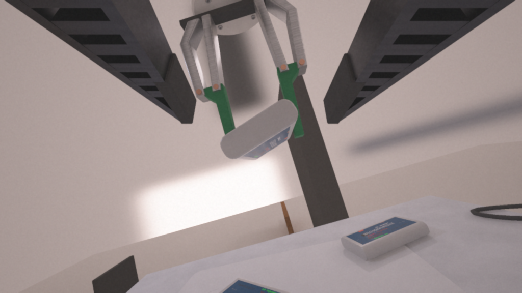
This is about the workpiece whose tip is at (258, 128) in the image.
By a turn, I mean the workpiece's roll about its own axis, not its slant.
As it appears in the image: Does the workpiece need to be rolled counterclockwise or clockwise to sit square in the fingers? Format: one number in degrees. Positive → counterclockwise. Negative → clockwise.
-18

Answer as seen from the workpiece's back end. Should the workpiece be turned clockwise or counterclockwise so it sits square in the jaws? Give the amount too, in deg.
counterclockwise, 18 degrees

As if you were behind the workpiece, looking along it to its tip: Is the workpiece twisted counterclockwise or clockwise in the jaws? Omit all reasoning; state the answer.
clockwise

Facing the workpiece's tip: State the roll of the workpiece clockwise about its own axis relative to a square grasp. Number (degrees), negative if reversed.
-18
